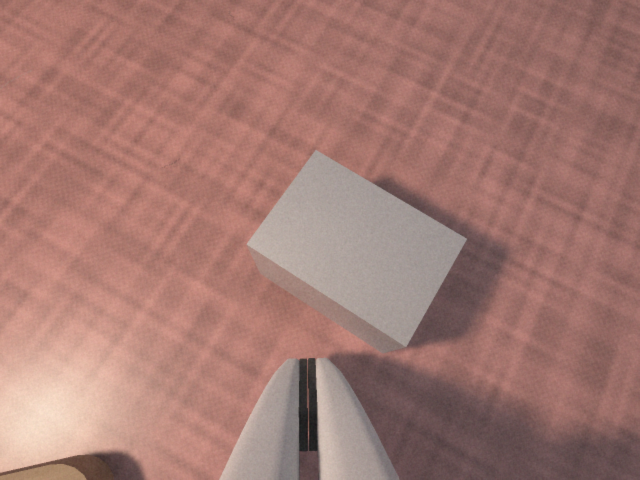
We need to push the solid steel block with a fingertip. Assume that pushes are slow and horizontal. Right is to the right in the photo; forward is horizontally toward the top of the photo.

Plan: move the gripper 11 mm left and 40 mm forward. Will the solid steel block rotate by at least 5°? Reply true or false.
true

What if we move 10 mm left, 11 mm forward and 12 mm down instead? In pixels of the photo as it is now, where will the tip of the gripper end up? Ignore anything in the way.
(277, 338)

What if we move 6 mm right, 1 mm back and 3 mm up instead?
(327, 380)

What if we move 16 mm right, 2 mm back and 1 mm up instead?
(362, 382)
